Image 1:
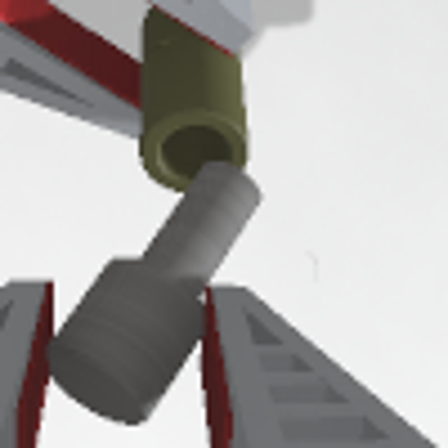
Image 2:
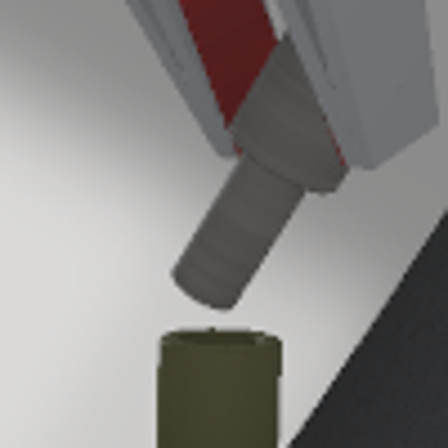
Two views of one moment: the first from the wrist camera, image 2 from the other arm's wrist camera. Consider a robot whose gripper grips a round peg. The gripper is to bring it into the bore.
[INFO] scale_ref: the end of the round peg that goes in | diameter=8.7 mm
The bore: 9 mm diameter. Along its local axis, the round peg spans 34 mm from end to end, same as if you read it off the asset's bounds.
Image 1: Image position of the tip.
(231, 185)
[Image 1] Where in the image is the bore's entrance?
(194, 155)
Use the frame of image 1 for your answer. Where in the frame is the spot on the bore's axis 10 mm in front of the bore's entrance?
(196, 206)
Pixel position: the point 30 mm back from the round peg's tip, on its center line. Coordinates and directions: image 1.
(108, 366)
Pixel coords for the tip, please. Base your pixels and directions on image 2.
(203, 288)
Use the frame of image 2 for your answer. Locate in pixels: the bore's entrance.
(220, 338)
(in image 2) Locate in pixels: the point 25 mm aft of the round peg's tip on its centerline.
(309, 113)
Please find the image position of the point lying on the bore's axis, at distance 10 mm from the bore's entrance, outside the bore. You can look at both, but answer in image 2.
(222, 253)
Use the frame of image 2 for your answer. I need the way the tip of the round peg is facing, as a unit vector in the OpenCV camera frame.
[-0.48, 0.84, 0.24]
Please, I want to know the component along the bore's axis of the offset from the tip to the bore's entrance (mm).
5.2 mm
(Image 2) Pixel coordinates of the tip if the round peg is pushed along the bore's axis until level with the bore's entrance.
(201, 331)
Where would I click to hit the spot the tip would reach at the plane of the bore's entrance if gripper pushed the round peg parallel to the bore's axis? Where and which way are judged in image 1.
(229, 159)
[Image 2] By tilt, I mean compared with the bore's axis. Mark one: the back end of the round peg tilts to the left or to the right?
right
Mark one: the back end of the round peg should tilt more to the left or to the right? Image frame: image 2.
left
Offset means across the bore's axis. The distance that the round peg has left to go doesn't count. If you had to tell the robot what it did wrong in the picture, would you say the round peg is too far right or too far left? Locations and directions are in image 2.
I'd say it's too far left.
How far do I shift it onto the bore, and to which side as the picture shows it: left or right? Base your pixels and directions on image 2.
2.2 mm to the right
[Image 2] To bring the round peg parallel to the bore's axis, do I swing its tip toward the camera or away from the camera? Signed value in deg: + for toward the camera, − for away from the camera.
18
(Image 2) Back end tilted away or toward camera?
toward
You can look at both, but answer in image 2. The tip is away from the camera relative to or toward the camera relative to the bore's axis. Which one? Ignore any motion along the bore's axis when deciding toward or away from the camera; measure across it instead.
away
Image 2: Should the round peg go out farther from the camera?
No
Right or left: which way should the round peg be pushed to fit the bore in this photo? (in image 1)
It should be pushed to the left.
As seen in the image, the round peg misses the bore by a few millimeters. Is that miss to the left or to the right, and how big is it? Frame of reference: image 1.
To the right, 4.5 mm
